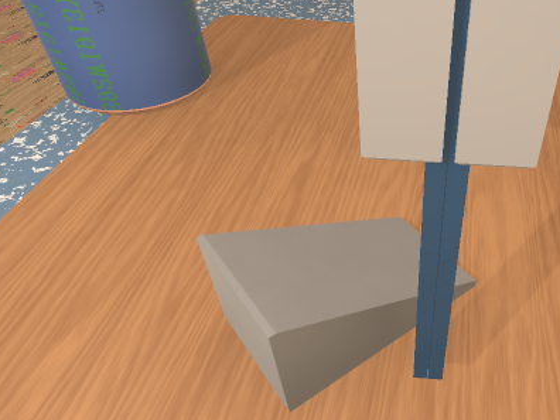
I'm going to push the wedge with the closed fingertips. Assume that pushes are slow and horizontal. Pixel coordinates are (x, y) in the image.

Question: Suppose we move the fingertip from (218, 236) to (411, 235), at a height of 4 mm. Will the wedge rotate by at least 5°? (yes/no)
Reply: yes
